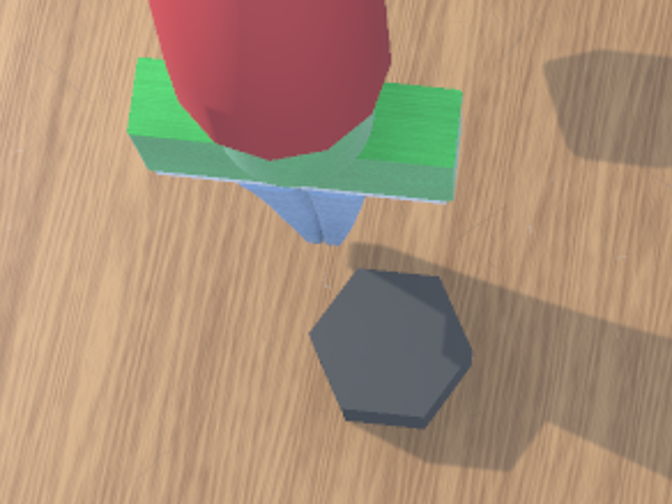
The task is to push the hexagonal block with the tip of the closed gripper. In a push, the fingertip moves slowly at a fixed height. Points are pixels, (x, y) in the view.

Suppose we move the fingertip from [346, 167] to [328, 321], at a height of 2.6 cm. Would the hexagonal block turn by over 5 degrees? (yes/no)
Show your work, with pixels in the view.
In the view, it goes mostly down.
The center of mass is at [391, 349].
The push's line passes left of the center of mass.
Pushing down, left of the center of mass, turns it counterclockwise.
Answer: yes
